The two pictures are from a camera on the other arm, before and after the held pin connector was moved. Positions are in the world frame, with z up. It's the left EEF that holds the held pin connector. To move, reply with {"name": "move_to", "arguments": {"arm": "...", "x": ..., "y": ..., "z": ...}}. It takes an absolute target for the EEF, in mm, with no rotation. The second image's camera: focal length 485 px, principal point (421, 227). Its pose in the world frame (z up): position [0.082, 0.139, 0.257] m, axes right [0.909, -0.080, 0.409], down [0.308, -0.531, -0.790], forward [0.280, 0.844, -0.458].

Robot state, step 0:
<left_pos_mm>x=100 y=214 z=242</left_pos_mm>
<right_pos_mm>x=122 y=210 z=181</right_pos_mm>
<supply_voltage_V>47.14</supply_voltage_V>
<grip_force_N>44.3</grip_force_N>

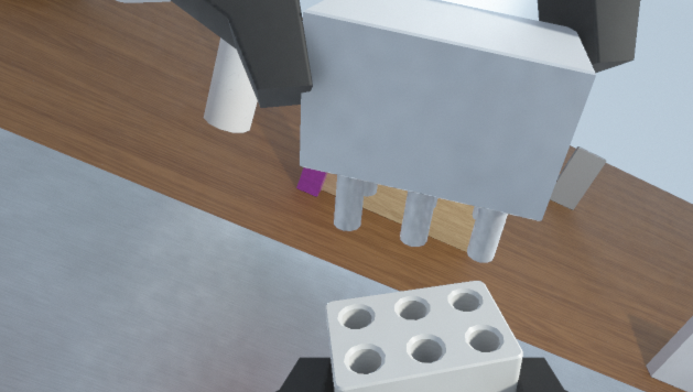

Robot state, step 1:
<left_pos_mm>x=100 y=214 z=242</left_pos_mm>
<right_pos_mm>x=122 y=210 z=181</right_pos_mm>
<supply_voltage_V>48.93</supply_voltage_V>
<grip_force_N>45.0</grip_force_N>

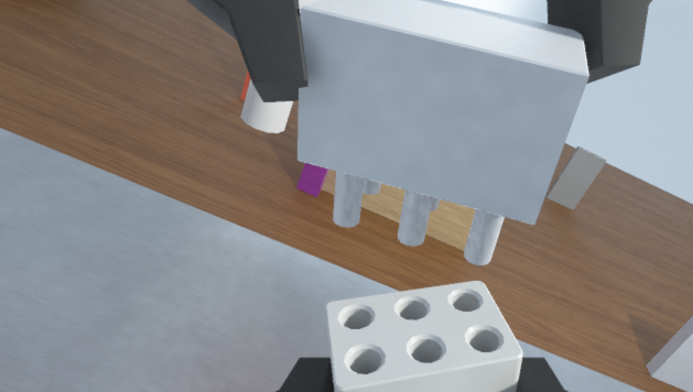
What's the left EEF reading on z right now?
242

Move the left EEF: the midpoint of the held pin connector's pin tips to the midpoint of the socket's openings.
{"name": "move_to", "arguments": {"arm": "left", "x": 109, "y": 210, "z": 221}}
